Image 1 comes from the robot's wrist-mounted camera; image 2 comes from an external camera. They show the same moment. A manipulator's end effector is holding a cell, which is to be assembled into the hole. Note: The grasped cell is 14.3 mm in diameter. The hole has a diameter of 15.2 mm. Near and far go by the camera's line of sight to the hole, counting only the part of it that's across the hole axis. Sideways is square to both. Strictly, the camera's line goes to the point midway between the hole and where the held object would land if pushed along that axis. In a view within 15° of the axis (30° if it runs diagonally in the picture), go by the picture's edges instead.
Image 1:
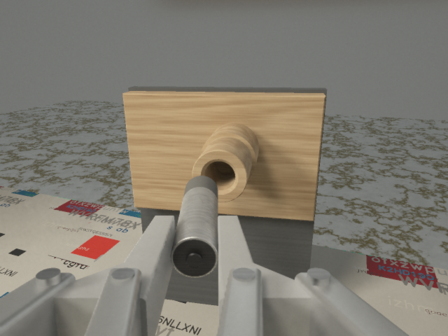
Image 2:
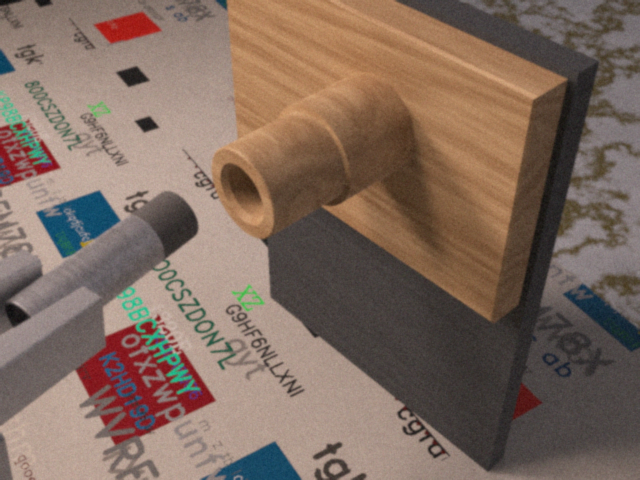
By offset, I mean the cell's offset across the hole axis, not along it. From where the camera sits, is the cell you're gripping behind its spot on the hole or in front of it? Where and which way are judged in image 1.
Behind
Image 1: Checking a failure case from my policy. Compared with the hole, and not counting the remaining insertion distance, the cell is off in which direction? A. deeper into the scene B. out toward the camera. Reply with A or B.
A
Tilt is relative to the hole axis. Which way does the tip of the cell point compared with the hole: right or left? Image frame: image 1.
Left
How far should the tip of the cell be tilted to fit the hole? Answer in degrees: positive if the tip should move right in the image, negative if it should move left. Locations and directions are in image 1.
+9°
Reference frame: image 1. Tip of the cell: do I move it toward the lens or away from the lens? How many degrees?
Toward the lens, 5°
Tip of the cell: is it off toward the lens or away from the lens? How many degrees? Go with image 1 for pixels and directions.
Away from the lens, 5°
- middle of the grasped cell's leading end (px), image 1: (201,190)
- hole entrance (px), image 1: (219,177)
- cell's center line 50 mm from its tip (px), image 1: (194,258)
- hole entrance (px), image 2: (241,194)
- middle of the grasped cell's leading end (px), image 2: (179,213)
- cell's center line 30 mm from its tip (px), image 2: (92,277)
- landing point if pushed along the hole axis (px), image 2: (230,186)
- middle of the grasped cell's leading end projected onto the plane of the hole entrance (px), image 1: (209,176)
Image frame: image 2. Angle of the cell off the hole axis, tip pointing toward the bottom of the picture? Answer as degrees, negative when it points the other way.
-7
